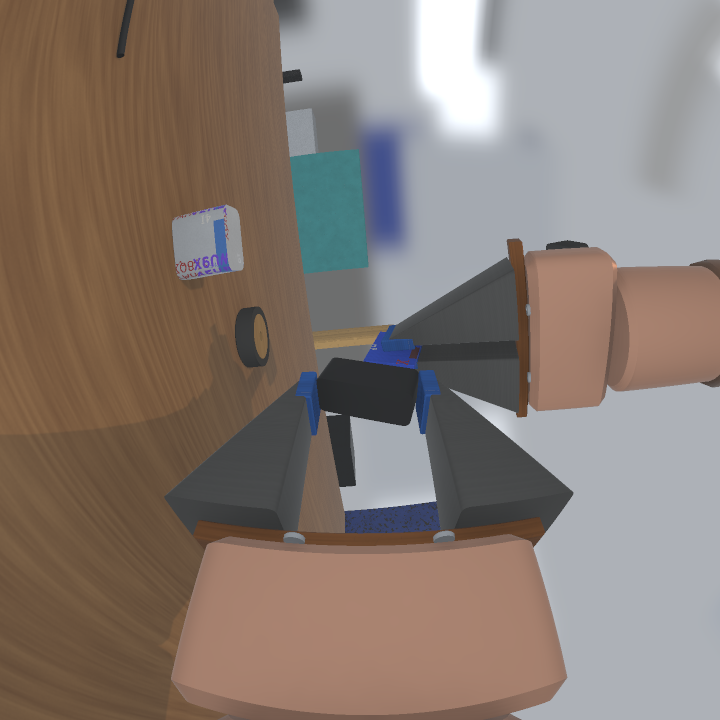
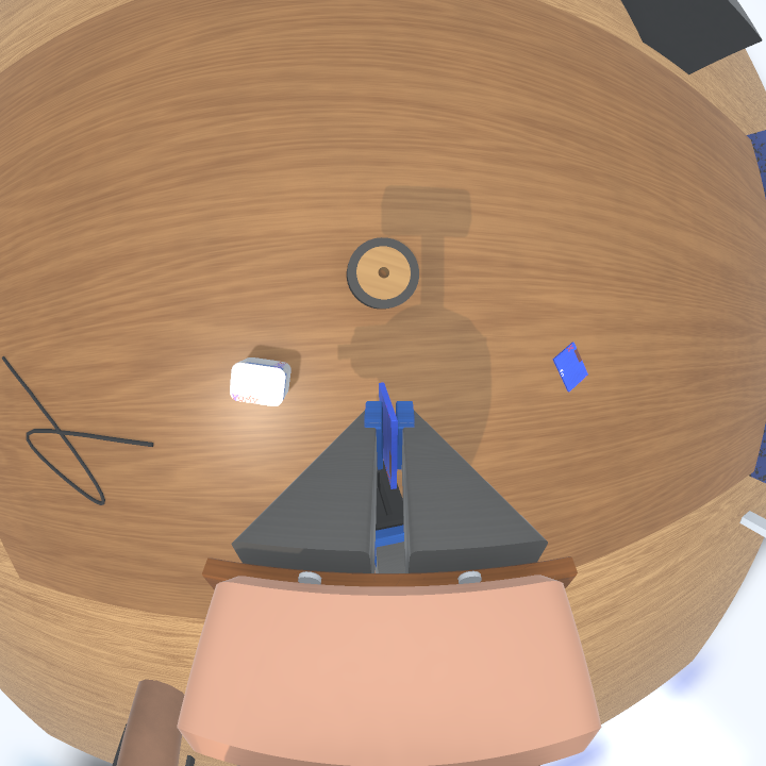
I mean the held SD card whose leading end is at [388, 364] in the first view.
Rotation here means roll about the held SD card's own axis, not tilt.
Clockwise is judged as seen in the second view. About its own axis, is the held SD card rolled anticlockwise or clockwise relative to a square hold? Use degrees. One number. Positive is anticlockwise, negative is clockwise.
11
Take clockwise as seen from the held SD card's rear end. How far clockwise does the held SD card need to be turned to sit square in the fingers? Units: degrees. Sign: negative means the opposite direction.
11
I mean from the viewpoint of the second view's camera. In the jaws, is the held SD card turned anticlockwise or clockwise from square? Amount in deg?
Anticlockwise, 11°
